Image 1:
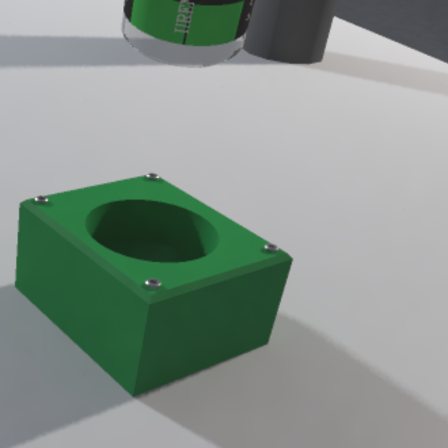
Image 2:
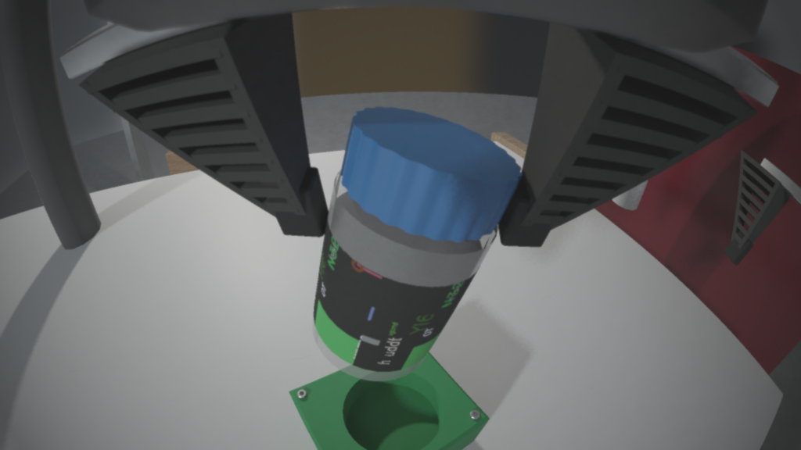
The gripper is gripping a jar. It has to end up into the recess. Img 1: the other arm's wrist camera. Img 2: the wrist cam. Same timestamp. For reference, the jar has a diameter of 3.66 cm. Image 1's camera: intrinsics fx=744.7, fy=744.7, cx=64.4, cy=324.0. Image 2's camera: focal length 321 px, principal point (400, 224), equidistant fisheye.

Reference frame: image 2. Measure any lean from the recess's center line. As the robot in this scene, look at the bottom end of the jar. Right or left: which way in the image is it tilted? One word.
left
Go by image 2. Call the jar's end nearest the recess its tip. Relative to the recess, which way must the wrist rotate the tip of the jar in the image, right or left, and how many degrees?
Right, 13 degrees
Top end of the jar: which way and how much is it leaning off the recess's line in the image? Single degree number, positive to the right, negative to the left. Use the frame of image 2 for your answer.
13°
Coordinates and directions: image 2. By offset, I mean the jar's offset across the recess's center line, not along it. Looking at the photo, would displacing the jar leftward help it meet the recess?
No
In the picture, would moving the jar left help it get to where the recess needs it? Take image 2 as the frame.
No
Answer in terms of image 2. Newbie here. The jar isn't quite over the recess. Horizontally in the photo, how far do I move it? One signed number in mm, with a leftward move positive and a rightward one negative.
-8 mm
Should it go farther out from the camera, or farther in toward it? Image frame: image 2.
Farther in toward the camera, 1 mm.
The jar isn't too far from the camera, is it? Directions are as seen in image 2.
Yes, it is.
